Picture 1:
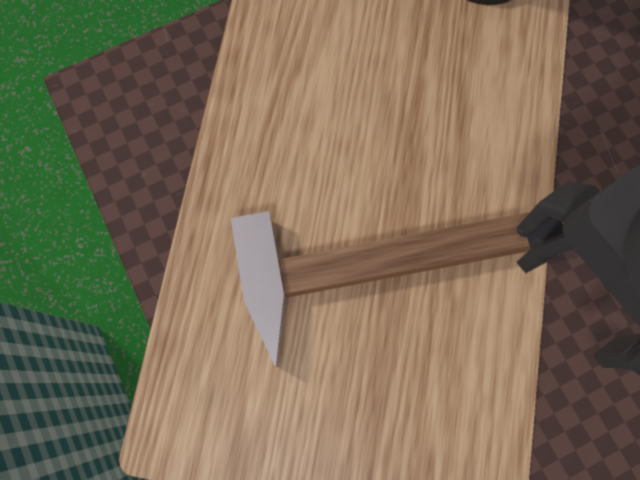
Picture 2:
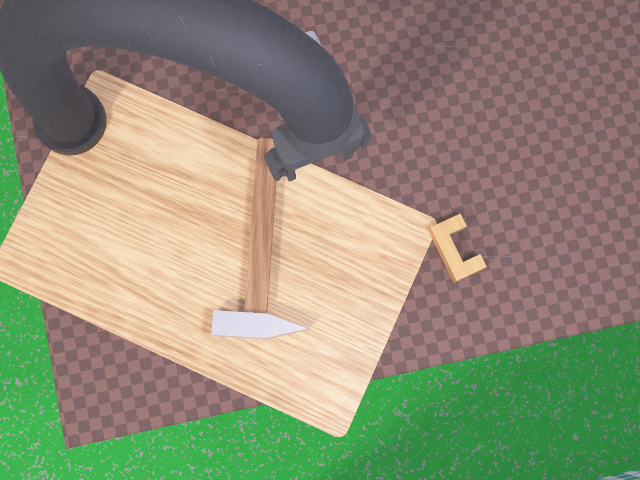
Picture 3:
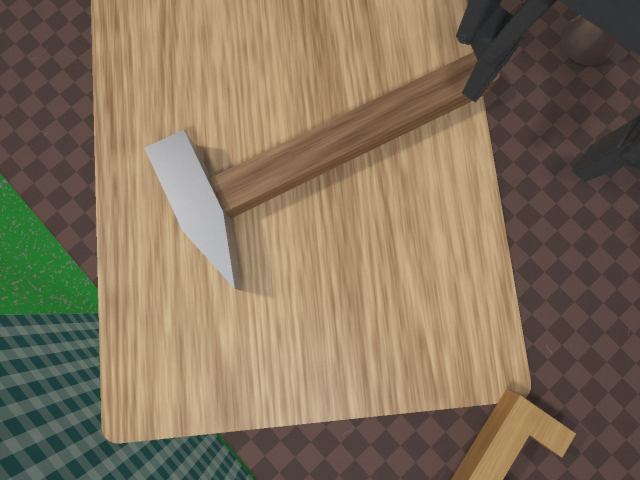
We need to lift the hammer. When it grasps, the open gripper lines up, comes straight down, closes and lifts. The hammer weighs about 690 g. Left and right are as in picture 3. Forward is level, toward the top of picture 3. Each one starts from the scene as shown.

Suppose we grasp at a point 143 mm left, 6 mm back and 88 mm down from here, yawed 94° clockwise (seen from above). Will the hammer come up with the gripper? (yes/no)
no

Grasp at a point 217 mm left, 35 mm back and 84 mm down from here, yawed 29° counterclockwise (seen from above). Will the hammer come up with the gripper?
No.

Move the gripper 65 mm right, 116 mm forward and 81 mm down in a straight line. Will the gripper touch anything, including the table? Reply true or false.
true

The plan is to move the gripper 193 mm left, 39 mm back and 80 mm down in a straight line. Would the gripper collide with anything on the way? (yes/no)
yes
